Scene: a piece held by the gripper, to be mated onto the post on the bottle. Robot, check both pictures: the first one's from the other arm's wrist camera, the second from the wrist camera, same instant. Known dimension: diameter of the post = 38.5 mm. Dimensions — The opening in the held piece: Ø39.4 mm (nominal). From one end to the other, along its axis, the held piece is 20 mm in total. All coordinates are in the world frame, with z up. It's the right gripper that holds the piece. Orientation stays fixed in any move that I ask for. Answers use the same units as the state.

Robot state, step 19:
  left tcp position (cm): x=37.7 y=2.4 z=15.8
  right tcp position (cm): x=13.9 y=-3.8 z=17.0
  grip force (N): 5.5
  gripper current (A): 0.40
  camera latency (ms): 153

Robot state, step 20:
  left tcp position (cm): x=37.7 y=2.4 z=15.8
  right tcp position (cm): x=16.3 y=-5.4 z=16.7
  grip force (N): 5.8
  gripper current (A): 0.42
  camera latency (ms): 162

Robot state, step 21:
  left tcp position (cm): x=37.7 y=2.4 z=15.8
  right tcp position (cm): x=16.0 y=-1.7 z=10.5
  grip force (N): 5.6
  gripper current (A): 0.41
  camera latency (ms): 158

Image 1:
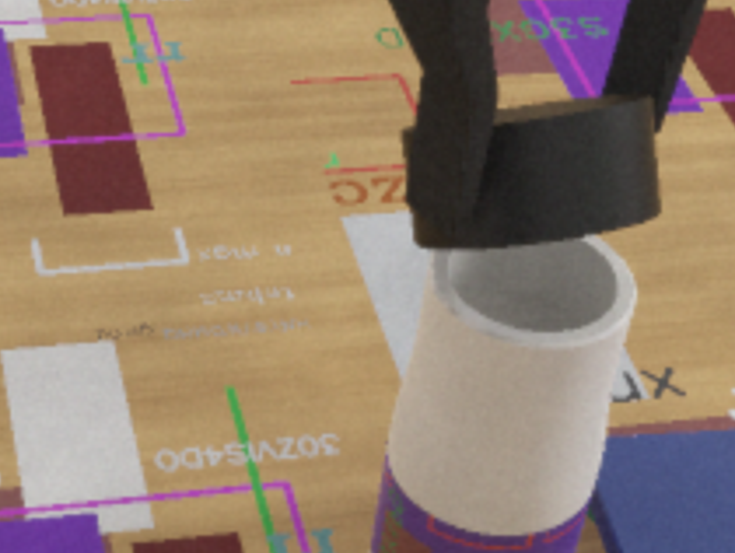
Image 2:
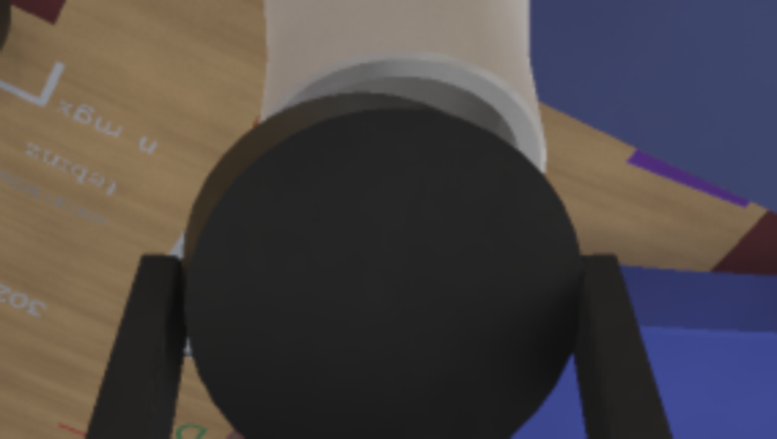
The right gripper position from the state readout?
x=16.0 y=-1.7 z=10.5
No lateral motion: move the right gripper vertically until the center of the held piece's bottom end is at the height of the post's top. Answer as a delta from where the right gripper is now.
x=0.0 y=0.0 z=-1.5
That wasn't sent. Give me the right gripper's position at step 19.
x=13.9 y=-3.8 z=17.0
